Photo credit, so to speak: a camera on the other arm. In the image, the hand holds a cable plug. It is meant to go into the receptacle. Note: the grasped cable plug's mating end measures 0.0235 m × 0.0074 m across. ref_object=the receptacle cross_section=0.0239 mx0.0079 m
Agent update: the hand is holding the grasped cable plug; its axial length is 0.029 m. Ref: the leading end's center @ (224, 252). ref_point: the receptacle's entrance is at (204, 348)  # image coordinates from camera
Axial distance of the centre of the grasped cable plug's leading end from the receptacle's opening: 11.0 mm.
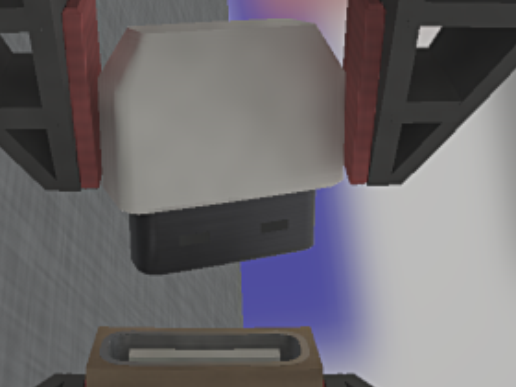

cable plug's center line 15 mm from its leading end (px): (223, 137)
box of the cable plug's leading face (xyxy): [126, 228, 320, 279]
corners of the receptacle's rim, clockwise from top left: (112, 333), (296, 333), (304, 361), (104, 361)
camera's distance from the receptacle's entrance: 9.4 cm
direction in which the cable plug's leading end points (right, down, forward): [0.02, 0.98, 0.20]
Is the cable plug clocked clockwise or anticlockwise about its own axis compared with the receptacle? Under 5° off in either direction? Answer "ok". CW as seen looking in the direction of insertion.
anticlockwise
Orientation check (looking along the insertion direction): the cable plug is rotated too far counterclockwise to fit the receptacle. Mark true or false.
True
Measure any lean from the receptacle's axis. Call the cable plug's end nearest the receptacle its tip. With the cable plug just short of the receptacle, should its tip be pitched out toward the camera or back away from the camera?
Out toward the camera
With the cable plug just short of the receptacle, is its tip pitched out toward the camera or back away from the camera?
Back away from the camera
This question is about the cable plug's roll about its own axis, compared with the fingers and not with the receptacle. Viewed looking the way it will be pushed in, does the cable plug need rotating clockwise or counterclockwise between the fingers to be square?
clockwise
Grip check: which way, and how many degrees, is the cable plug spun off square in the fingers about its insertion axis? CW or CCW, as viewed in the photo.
CCW 20°
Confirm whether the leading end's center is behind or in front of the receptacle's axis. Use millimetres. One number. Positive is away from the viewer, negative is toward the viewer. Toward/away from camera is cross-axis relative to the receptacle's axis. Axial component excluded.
+4.9
